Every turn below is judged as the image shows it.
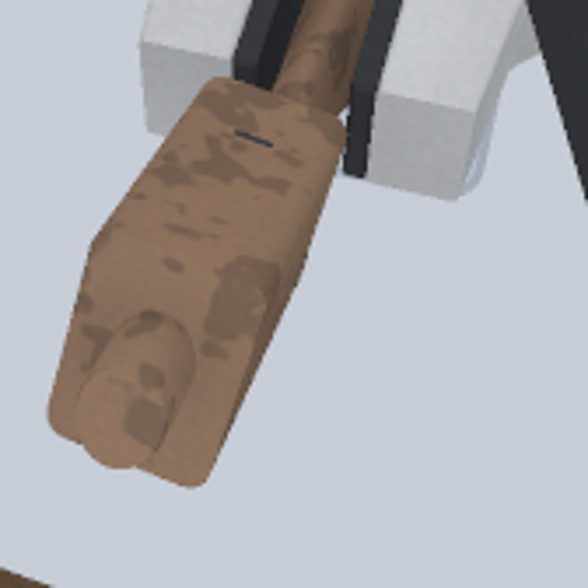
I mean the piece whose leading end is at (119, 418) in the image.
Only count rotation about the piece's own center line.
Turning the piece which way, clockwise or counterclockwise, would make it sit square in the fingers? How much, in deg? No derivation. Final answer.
8° counterclockwise
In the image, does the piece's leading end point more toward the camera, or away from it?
toward
